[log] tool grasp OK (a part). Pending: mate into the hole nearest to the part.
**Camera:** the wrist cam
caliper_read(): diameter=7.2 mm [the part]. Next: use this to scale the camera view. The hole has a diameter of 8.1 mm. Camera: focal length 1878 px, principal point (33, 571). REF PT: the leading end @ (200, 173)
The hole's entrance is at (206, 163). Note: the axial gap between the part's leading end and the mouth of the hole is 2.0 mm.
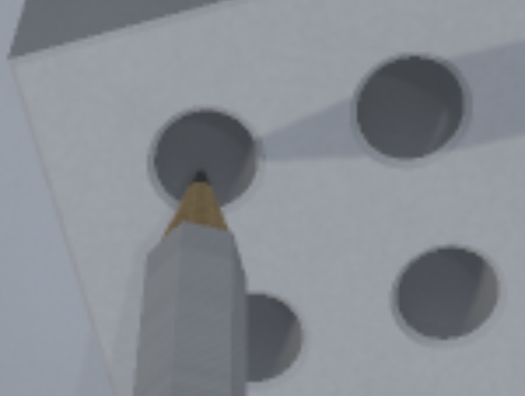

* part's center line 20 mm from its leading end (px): (195, 290)
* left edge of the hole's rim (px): (154, 162)
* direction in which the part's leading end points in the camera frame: [0.09, -0.57, 0.82]
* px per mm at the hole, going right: 12.9

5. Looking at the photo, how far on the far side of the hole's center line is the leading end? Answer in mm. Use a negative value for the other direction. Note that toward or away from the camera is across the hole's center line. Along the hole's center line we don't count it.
0

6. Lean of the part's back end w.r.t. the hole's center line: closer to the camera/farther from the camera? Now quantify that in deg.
1° farther

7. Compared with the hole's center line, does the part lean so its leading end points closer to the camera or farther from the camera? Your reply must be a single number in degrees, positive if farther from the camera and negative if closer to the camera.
-1
